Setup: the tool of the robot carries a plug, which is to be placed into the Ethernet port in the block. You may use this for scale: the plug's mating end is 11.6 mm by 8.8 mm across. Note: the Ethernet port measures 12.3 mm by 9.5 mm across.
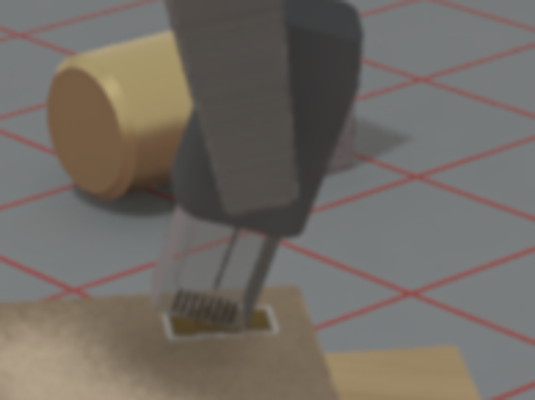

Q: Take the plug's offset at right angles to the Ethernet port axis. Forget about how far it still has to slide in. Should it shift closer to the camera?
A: No

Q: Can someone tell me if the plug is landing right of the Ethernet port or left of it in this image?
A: It's landing left of it.

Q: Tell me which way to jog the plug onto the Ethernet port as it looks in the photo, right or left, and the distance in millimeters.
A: Right, 2.7 millimeters

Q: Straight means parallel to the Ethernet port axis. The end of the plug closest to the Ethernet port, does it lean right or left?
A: It leans left.

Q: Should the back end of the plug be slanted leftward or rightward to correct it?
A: It should be slanted leftward.

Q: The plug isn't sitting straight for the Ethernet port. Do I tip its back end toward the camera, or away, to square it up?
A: Away
